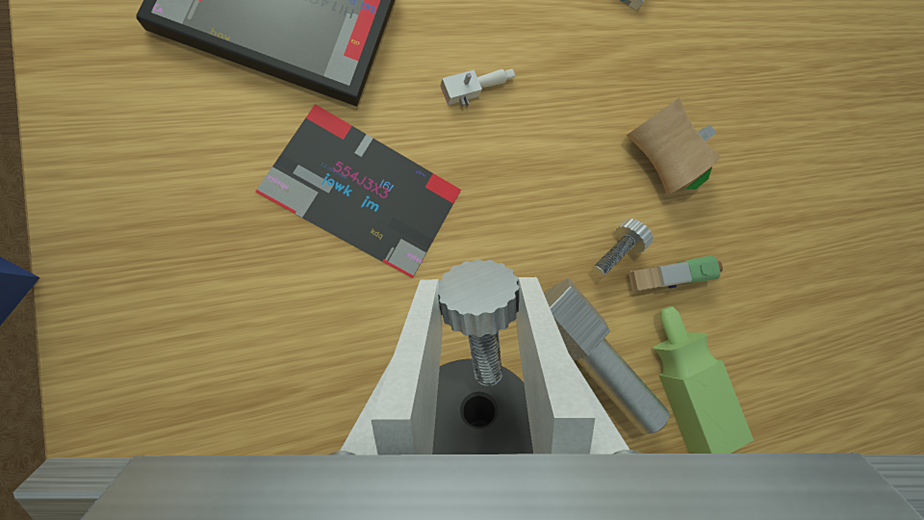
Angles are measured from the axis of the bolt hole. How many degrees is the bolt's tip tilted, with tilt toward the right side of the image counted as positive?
4°
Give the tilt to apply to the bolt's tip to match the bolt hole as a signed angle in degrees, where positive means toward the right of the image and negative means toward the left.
-4°
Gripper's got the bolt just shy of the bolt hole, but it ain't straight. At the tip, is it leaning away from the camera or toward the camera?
Toward
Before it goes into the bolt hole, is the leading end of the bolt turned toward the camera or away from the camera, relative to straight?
toward
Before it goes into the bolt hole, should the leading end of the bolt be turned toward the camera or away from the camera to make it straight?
away
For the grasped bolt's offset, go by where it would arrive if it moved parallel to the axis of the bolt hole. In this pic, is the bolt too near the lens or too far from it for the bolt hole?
Too far
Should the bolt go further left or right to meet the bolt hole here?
left
